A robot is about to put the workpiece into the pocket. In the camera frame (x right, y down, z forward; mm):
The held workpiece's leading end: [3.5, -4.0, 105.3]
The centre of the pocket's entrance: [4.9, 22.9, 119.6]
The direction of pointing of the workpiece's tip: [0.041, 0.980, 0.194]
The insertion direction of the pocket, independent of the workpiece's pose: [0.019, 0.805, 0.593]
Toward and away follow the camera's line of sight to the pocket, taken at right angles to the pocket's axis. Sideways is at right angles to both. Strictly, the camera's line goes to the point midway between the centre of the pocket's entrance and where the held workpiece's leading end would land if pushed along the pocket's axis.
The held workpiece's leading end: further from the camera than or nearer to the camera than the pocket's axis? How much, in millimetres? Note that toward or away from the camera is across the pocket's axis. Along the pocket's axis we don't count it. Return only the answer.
Further, 4 mm

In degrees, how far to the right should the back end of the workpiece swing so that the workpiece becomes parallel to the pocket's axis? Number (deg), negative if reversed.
2.1

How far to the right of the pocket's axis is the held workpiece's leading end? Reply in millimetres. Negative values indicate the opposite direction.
-1

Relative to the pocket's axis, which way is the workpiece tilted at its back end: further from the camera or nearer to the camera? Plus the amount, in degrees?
Further, 25.1 deg
